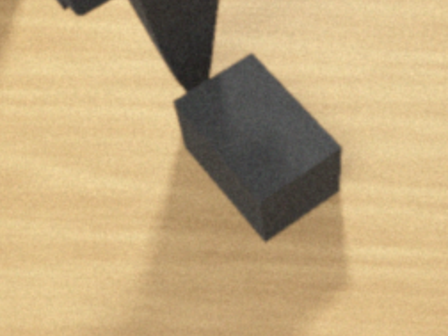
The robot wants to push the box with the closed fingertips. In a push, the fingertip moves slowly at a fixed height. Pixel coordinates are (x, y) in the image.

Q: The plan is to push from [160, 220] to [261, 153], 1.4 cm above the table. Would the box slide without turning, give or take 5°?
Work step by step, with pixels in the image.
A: In the image, it goes mostly right.
The center of mass is at [258, 147]. Projected to the push's height, it's at [259, 155].
The push's line passes through the center of mass.
Pushing right, through the center of mass, slides it with almost no turn.
Answer: Yes.
